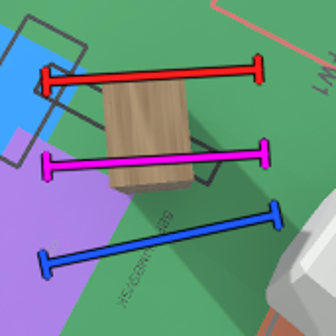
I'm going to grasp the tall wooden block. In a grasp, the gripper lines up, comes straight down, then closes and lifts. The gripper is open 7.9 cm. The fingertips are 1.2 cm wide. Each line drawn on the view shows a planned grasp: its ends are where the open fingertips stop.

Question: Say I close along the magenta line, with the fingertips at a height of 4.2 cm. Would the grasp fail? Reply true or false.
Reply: false
